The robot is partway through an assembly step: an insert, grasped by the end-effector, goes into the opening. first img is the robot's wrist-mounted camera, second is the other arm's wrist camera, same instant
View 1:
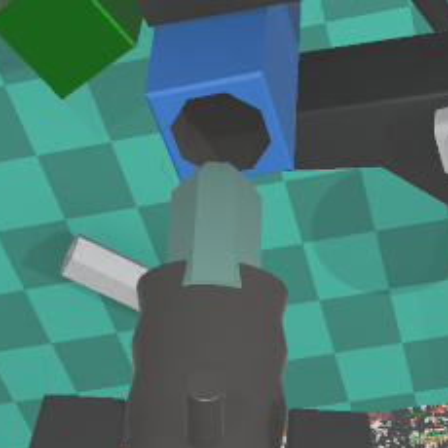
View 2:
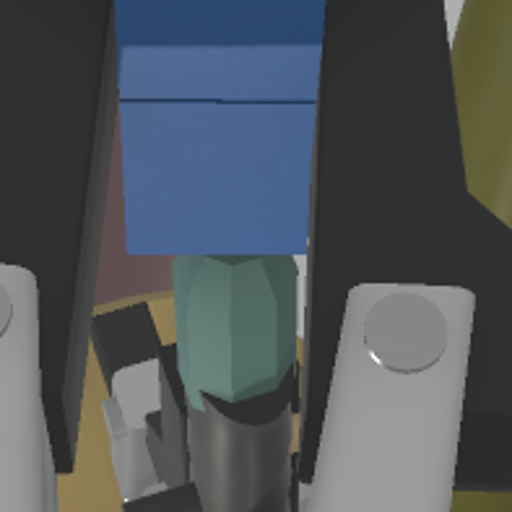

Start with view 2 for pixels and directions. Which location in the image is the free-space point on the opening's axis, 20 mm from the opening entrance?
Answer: (215, 342)
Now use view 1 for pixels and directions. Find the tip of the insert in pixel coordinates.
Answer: (218, 183)
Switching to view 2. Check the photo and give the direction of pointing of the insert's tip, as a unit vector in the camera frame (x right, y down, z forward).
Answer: [0.06, -0.69, -0.72]
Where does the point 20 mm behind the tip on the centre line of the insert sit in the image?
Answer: (237, 384)
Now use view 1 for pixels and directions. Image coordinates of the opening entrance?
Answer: (220, 135)
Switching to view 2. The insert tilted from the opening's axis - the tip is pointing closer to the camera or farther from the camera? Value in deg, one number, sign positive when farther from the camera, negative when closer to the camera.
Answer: 1.3
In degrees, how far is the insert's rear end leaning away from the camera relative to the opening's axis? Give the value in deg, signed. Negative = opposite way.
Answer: -1.3
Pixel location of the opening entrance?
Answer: (217, 188)
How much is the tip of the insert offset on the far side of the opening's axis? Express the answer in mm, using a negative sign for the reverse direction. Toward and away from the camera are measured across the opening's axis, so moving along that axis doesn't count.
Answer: 0.3
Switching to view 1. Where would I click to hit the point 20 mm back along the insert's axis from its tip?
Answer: (211, 327)
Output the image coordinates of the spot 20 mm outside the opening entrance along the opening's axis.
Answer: (207, 268)
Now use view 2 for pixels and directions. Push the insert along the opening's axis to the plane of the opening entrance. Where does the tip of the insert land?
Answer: (236, 184)
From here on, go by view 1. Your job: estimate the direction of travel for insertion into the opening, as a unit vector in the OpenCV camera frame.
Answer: [0.00, -0.81, 0.59]
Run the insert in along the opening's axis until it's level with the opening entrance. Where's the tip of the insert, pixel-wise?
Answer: (221, 145)
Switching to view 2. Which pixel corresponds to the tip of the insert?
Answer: (234, 234)
